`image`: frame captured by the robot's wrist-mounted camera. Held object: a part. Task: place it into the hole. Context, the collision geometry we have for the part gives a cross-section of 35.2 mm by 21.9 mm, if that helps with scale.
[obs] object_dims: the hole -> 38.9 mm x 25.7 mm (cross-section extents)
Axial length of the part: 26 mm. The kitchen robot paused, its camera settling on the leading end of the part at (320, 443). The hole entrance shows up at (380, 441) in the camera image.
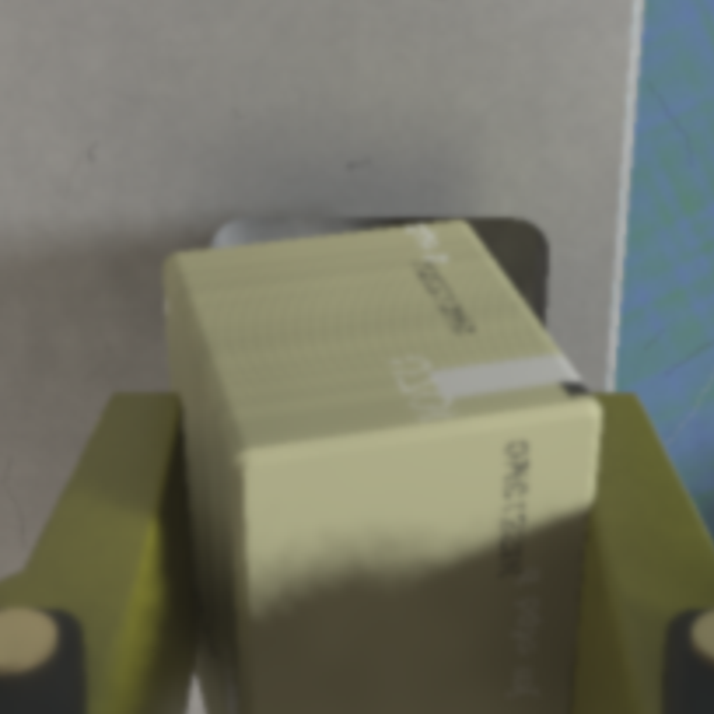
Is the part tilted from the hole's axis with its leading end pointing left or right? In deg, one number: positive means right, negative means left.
-15

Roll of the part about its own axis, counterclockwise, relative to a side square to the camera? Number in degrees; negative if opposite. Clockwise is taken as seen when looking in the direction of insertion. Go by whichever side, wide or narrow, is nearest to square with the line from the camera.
-19

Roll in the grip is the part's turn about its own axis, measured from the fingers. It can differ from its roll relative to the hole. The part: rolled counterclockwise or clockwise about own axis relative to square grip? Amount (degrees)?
0°

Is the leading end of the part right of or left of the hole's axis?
Left

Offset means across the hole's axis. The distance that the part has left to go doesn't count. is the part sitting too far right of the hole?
no

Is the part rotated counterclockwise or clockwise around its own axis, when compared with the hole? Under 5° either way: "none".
none

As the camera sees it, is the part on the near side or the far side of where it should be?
the near side

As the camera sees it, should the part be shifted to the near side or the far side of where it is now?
the far side

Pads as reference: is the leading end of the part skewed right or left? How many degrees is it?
Left, 15°

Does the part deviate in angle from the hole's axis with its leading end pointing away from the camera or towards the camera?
Towards
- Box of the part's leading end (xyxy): [169, 224, 459, 642]
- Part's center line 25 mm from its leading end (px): (415, 662)
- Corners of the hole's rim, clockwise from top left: (209, 217), (551, 217), (528, 635), (230, 635)
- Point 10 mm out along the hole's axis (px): (380, 509)
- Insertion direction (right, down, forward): [0.00, -0.46, 0.89]
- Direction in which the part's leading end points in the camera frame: [-0.26, -0.49, 0.83]
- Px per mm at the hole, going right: 12.4
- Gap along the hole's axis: 0.82 cm
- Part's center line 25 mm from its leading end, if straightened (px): (307, 655)
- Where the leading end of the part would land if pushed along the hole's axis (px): (323, 390)
